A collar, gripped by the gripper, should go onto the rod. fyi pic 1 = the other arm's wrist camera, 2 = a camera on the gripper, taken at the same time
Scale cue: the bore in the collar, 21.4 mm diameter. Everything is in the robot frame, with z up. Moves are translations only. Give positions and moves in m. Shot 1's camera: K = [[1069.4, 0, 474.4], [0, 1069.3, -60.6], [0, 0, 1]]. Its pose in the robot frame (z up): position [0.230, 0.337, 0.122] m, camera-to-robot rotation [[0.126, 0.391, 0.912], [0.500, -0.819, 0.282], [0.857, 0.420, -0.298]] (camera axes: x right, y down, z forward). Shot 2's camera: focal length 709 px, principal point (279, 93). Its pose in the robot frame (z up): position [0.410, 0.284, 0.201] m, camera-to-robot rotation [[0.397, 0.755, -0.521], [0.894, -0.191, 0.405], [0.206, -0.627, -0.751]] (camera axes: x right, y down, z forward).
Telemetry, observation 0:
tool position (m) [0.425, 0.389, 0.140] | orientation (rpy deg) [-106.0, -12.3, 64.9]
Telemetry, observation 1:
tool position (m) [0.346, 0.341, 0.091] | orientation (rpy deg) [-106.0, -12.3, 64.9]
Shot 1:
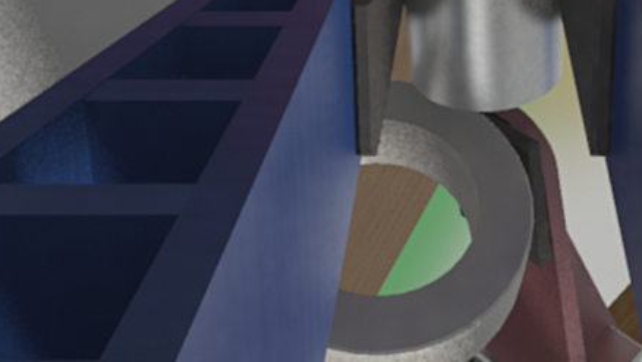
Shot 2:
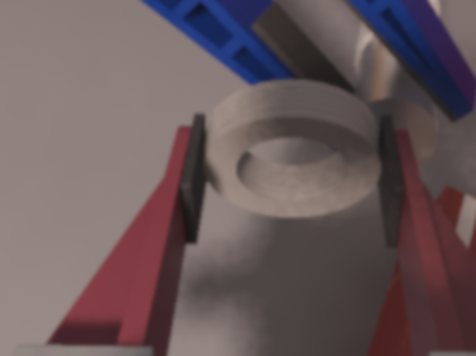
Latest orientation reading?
[-106.0, -12.3, 64.9]

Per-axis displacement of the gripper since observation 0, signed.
[-0.079, -0.048, -0.049]
